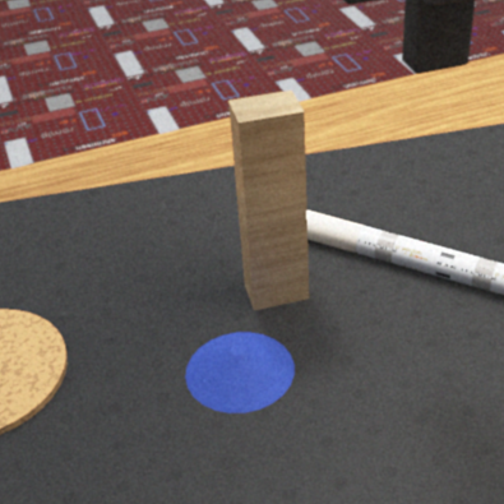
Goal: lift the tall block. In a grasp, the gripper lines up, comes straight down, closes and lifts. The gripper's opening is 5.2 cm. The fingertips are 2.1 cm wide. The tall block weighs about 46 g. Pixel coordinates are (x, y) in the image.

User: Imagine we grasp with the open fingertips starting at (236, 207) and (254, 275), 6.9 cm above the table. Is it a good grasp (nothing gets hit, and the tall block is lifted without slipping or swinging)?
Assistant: No.
